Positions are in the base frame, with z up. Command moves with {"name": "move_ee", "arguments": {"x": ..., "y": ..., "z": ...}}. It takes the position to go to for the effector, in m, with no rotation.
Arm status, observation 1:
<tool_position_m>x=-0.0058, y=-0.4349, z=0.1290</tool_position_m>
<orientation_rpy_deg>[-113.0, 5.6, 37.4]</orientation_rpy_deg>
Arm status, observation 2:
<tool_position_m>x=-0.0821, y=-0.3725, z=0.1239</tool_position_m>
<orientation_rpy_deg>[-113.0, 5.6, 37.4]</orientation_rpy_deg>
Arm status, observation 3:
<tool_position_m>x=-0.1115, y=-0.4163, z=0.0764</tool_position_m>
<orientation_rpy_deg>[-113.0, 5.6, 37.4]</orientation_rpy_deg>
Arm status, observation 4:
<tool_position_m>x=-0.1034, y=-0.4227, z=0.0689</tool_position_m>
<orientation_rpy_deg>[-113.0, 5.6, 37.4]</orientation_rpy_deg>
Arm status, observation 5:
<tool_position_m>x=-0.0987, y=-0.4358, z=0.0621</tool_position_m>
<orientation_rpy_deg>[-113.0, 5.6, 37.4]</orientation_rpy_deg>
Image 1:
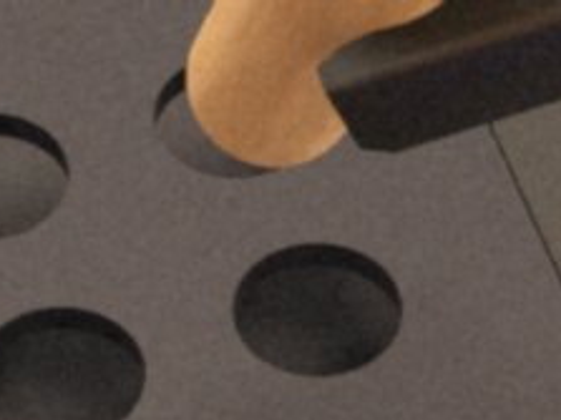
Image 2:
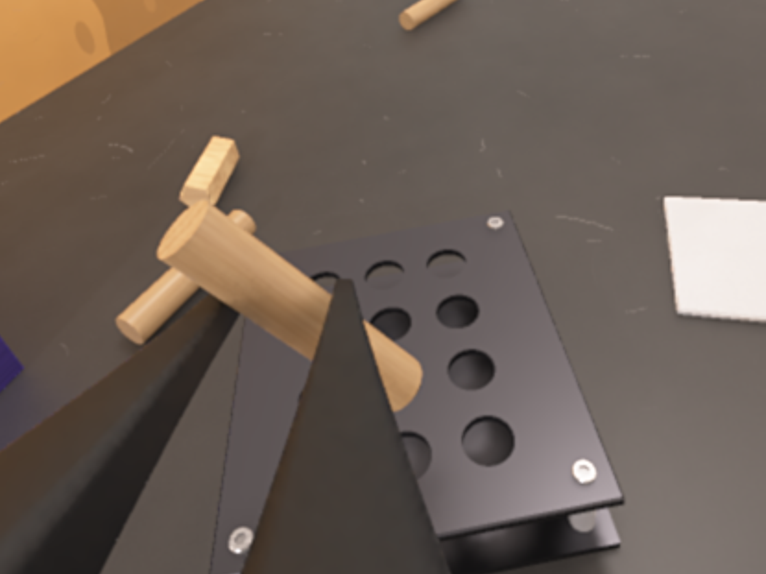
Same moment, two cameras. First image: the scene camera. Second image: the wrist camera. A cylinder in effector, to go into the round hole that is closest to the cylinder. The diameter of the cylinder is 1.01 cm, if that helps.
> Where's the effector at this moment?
x=-0.0987, y=-0.4358, z=0.0621
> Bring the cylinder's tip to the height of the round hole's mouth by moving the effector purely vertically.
{"name": "move_ee", "arguments": {"x": -0.0987, "y": -0.4358, "z": 0.0425}}
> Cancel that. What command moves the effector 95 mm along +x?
{"name": "move_ee", "arguments": {"x": -0.0037, "y": -0.4358, "z": 0.0621}}
